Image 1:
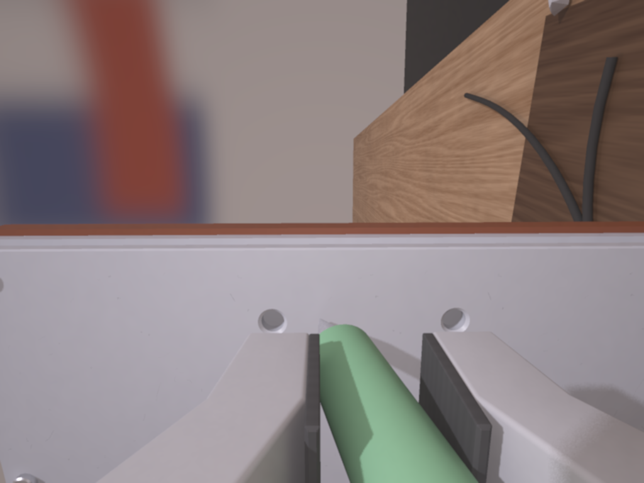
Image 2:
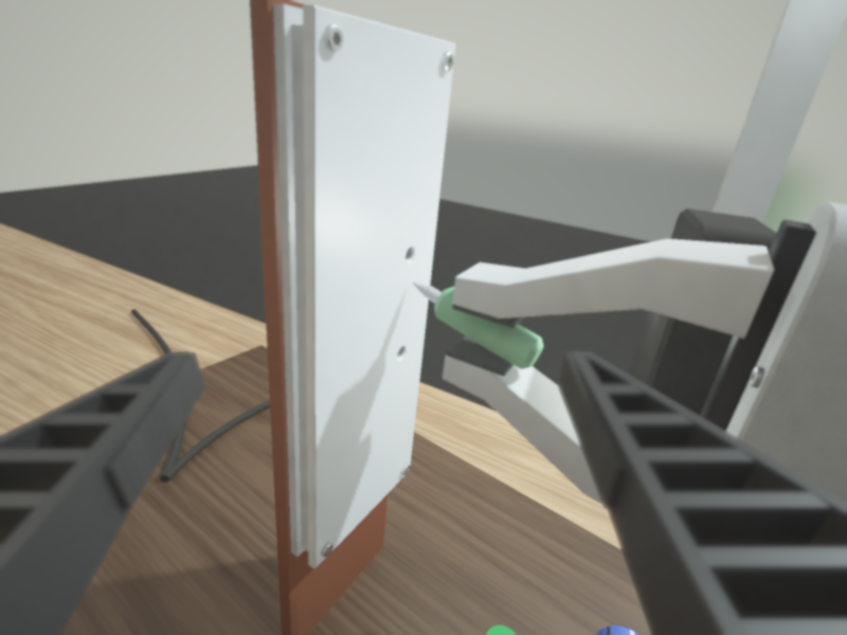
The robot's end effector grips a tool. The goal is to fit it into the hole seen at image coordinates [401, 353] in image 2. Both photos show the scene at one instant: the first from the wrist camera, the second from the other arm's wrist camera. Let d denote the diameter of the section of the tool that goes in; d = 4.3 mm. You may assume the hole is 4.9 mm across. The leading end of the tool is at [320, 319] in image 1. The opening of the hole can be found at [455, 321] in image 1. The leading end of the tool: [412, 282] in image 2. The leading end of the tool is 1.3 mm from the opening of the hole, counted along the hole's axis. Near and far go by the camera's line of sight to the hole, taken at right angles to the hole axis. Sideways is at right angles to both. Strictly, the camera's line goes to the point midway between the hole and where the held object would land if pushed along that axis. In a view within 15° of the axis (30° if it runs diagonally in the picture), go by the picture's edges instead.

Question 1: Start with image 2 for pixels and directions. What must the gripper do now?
Swing the tool's back end 12 degrees up in the image and 7 degrees closer to the camera, pivoting on its tip. Move the tool 25.8 mm down in the image and 13.3 mm farther from the camera. Then push it straight in.
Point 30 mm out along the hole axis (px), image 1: [529, 418]
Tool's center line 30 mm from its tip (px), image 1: [372, 414]
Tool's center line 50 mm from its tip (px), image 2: [535, 356]
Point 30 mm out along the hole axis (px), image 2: [471, 381]
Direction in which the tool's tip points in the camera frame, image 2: [-0.80, -0.50, 0.33]
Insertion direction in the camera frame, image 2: [-0.85, -0.30, 0.44]
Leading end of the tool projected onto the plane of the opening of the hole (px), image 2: [409, 281]
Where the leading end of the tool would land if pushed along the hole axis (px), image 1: [320, 317]
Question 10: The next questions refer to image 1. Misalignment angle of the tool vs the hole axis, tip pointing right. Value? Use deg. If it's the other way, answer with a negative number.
-12
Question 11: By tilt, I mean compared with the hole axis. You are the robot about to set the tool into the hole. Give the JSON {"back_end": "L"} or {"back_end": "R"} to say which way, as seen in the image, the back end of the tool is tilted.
{"back_end": "R"}
